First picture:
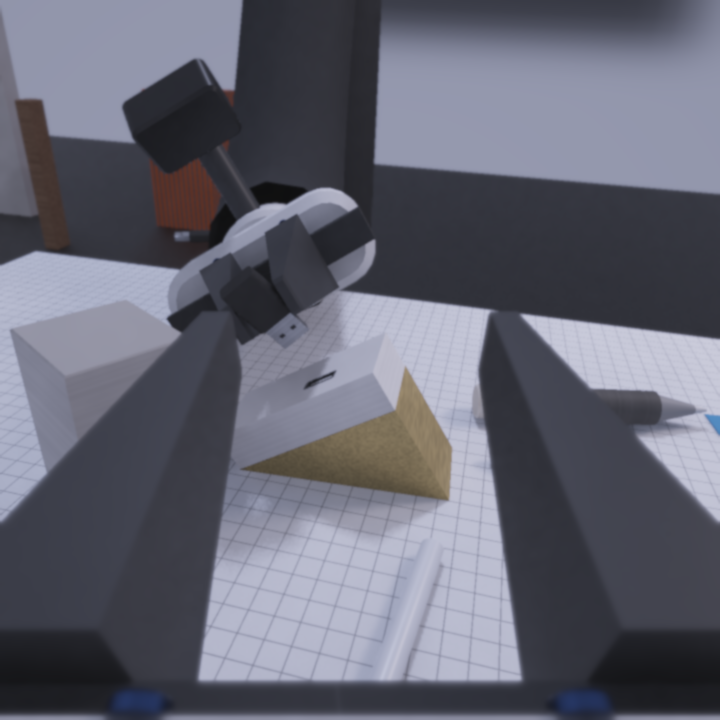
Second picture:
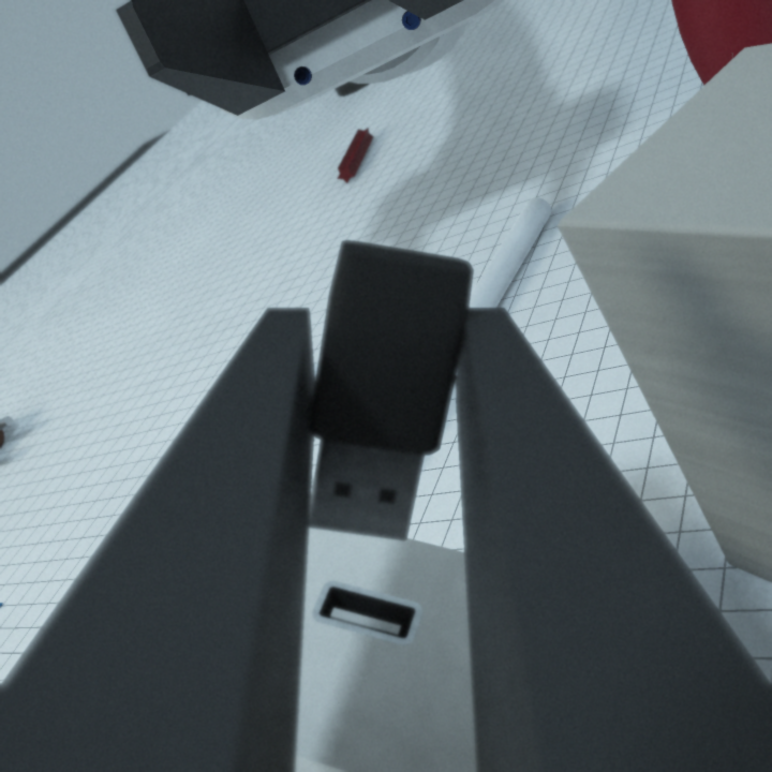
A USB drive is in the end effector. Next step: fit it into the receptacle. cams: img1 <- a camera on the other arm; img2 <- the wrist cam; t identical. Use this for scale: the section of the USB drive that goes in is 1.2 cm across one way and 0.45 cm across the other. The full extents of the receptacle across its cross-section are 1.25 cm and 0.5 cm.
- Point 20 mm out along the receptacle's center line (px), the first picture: [293, 337]
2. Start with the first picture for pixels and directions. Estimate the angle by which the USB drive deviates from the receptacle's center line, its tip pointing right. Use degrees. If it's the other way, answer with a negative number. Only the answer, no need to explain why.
13
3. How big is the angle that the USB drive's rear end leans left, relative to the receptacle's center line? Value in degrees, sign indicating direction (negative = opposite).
13
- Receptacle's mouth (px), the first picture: [319, 380]
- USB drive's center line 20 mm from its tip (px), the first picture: [261, 305]
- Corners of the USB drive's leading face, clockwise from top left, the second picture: [308, 510], [404, 523], [407, 542], [306, 528]
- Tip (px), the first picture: [296, 336]
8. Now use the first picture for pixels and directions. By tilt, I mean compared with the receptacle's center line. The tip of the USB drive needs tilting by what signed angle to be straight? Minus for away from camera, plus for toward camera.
+21°
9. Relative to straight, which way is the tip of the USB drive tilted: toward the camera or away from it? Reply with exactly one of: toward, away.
away
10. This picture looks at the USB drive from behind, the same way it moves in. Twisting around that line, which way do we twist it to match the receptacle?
Clockwise.
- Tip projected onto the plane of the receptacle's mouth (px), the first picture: [322, 378]
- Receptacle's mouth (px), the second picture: [367, 612]
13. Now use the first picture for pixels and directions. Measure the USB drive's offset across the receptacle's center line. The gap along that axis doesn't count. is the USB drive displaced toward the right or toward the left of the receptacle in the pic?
toward the right
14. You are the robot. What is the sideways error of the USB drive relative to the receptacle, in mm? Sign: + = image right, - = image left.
+1 mm
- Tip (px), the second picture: [357, 525]
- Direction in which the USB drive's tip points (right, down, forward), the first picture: [0.55, 0.53, 0.64]
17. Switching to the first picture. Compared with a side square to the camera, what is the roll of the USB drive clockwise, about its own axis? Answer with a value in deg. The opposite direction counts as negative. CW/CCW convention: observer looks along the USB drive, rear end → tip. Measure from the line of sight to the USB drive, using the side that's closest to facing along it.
16
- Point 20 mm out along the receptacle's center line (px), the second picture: [365, 519]
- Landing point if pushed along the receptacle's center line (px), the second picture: [360, 616]
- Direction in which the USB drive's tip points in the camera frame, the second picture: [-0.17, 0.92, 0.34]
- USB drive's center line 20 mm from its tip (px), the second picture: [385, 371]
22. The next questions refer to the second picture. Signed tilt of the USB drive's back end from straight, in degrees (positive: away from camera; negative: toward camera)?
+22°
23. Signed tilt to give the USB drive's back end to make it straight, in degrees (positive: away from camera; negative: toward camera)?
-22°
